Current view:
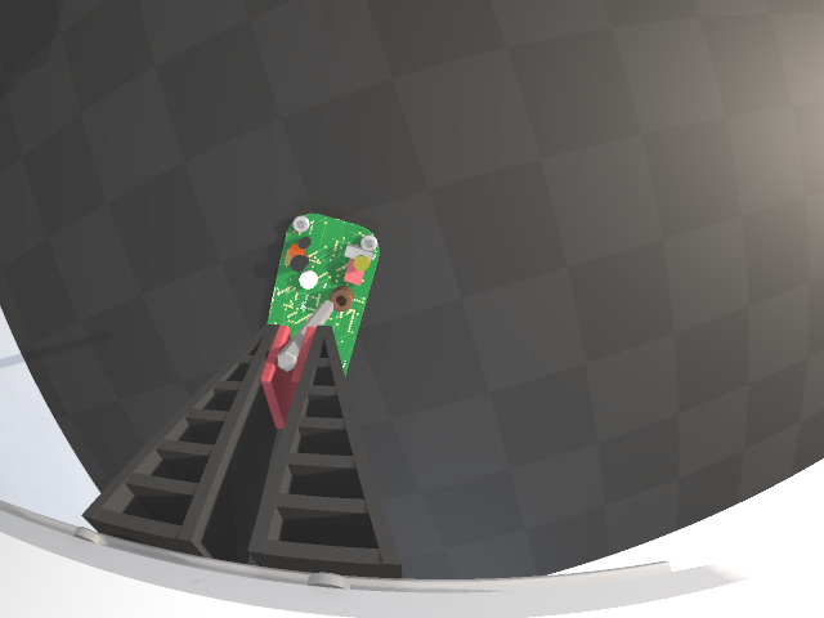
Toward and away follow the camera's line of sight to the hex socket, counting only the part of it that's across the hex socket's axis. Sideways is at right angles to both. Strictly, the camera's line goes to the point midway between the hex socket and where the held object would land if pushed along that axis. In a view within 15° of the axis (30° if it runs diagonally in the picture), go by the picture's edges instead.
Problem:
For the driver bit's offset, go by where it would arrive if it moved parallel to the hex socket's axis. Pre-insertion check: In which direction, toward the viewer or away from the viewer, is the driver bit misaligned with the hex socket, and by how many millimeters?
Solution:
Toward the viewer, 12.4 mm
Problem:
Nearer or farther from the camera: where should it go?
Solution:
farther
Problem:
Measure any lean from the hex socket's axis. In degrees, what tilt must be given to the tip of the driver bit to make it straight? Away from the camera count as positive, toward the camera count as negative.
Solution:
-7°
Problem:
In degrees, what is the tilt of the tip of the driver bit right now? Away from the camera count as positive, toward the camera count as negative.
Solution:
+7°
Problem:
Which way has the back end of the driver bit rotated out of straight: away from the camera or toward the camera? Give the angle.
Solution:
Toward the camera, 7°
